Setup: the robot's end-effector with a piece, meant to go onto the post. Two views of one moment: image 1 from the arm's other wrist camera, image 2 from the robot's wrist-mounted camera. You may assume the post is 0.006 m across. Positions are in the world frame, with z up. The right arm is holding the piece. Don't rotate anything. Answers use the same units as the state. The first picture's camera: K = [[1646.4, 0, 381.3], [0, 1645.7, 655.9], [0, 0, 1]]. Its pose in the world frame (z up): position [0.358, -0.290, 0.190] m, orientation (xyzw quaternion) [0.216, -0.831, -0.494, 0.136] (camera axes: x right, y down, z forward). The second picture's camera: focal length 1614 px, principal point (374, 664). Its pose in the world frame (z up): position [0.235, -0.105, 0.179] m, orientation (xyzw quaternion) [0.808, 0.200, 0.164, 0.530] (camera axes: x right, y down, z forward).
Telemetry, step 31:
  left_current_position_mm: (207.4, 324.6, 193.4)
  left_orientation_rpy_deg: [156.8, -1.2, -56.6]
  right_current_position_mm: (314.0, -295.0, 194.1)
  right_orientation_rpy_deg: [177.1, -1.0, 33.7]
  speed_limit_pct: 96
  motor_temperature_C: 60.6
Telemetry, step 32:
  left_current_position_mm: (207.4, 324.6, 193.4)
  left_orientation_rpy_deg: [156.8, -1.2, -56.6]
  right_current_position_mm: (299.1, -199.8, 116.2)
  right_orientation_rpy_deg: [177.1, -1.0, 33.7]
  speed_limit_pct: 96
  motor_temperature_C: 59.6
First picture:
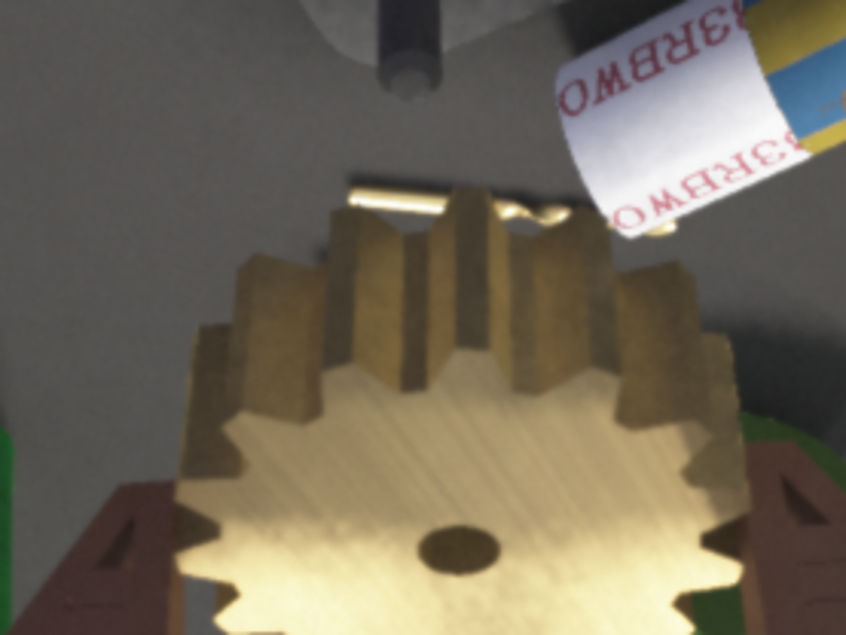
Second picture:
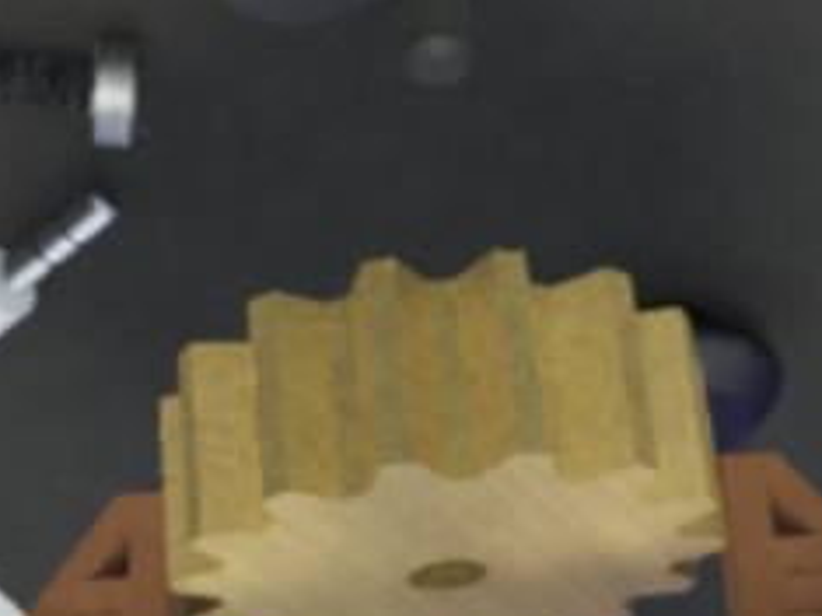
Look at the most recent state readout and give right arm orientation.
[177.1, -1.0, 33.7]

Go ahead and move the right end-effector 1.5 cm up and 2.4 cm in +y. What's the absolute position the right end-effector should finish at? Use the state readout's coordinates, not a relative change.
(299.1, -175.8, 131.2)

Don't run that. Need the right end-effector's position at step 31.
(314.0, -295.0, 194.1)

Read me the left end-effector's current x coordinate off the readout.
207.4
